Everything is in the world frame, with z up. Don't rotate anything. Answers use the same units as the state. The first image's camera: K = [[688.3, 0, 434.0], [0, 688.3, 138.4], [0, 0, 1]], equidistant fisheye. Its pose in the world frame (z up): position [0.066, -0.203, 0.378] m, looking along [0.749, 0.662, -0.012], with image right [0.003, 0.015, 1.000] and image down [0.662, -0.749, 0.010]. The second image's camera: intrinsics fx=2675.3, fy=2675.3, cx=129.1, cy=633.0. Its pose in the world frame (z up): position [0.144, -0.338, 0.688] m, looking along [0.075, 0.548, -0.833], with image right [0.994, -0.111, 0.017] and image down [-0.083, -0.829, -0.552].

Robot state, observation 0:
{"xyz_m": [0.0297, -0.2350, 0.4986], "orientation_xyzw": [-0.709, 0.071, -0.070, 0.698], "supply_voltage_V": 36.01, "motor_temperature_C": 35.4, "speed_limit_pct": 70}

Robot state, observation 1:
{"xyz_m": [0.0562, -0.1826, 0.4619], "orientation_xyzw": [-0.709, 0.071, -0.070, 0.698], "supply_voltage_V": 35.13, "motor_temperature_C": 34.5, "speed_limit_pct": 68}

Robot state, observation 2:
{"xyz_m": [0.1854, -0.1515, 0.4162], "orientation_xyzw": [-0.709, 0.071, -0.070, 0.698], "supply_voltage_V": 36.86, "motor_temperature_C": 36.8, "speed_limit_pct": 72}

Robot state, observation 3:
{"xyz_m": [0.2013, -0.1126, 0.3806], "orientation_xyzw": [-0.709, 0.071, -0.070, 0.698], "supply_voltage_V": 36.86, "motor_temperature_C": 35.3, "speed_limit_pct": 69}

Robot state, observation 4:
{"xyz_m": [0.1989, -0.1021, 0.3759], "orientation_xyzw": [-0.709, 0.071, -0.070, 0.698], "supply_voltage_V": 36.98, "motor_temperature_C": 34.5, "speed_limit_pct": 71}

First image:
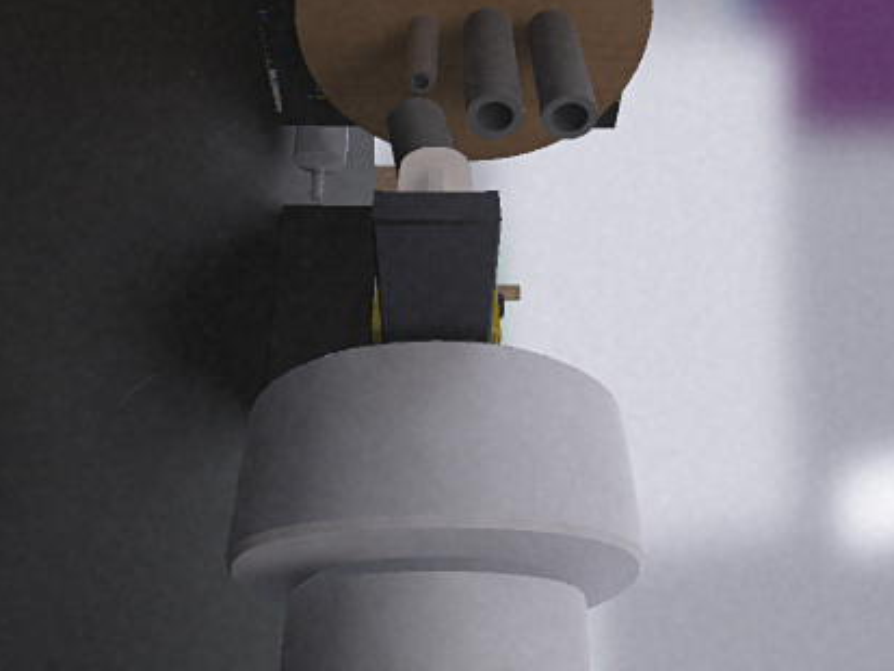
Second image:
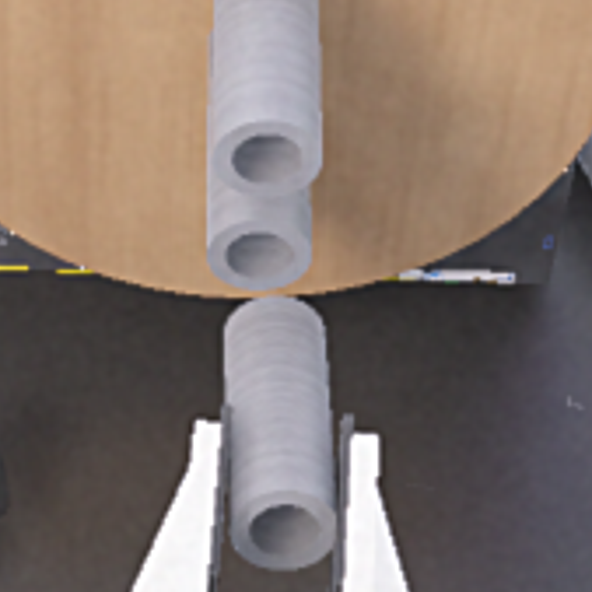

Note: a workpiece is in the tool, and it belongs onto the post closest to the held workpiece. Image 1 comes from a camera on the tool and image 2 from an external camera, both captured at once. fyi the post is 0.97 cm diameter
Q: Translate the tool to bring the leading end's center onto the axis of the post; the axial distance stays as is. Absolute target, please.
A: [0.1954, -0.1016, 0.3769]
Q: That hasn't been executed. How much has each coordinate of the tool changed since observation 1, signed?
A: [0.1427, 0.0805, -0.0860]
